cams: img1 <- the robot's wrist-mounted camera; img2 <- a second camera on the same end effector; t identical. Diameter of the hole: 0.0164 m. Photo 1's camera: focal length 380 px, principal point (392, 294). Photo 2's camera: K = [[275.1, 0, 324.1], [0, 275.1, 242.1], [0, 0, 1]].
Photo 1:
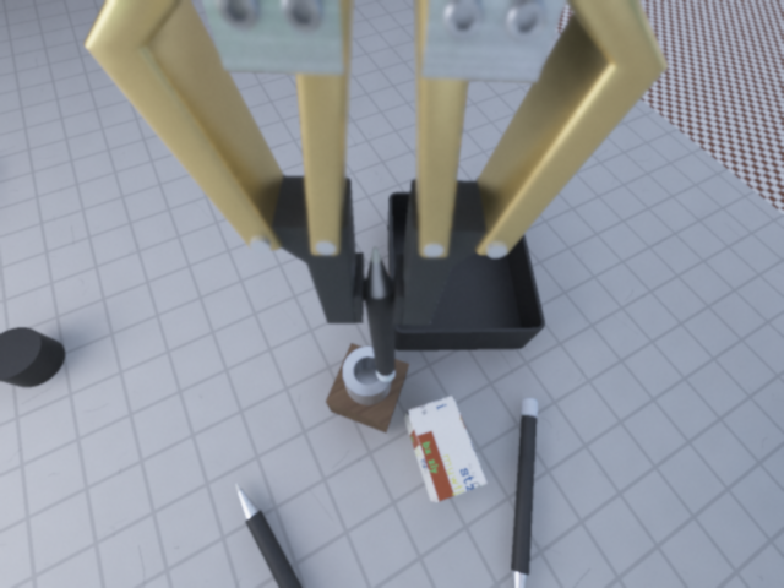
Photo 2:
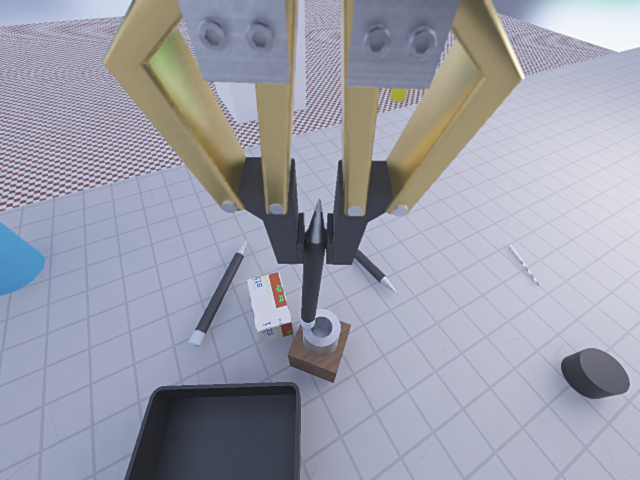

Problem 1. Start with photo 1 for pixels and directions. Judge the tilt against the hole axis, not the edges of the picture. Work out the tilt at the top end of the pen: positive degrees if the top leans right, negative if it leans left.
-3°
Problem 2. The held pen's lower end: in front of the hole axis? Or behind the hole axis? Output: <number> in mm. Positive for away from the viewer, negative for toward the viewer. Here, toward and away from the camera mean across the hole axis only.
-2
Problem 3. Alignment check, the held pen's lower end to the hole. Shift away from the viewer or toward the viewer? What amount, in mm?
2 mm away
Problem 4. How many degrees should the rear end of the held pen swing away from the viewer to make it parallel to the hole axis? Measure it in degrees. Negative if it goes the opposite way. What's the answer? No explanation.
0
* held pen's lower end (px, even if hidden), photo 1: (386, 373)
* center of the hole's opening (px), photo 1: (367, 370)
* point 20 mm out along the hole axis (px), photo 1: (367, 359)
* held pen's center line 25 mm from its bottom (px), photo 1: (384, 359)
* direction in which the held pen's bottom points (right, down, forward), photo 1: [0.01, 0.46, 0.89]
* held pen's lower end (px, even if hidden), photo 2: (307, 322)
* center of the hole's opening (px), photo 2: (321, 326)
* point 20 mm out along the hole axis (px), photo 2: (322, 315)
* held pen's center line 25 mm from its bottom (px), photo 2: (309, 308)
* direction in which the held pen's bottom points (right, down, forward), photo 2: [-0.09, 0.61, 0.79]
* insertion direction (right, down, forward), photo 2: [-0.04, 0.62, 0.79]
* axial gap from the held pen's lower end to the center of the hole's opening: 3 mm
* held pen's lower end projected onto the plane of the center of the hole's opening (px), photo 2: (307, 324)
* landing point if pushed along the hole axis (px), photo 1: (385, 374)
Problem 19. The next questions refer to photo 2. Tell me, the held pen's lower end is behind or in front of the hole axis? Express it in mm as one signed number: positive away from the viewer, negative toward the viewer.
2
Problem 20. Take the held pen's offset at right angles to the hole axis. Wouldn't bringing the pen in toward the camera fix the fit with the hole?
Yes
